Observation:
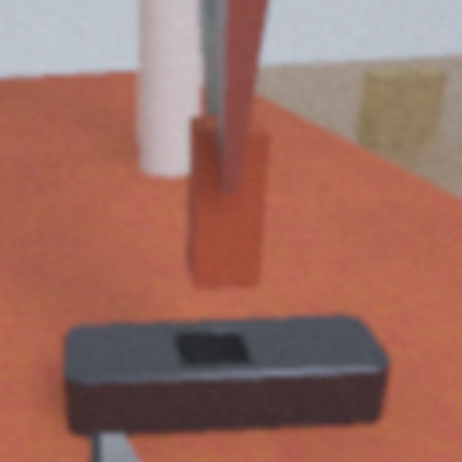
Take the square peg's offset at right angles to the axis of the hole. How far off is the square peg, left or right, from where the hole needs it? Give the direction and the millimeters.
2.4 mm right

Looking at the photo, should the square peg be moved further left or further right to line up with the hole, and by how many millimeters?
Further left, 2.4 mm

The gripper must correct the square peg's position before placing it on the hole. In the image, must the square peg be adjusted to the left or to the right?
To the left
